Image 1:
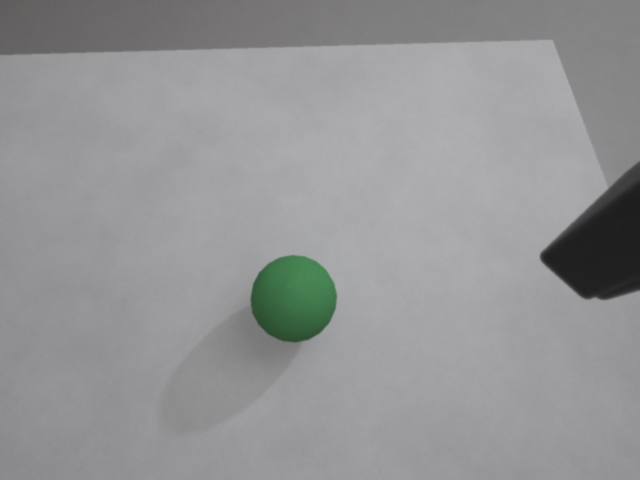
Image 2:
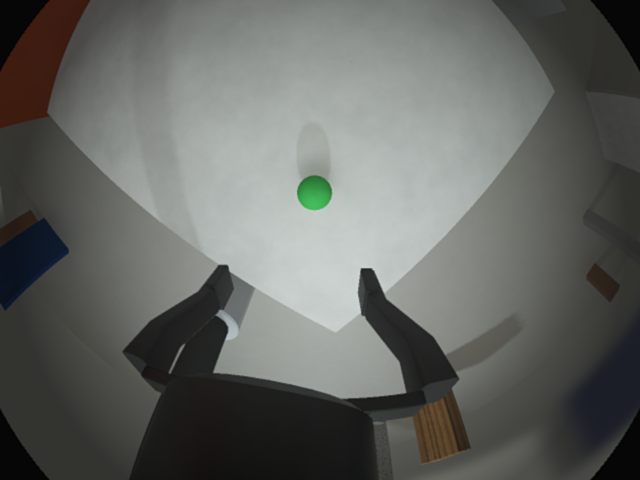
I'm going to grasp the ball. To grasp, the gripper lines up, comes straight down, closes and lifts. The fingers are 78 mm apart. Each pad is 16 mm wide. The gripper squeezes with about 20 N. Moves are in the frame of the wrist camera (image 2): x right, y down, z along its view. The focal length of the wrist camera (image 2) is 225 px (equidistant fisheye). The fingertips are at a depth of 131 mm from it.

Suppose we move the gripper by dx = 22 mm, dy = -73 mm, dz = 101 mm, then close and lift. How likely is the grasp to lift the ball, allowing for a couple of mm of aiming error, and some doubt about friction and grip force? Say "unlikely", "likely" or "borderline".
likely

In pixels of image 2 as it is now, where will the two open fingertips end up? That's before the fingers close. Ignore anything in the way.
(288, 192) and (362, 193)

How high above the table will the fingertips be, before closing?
21 mm
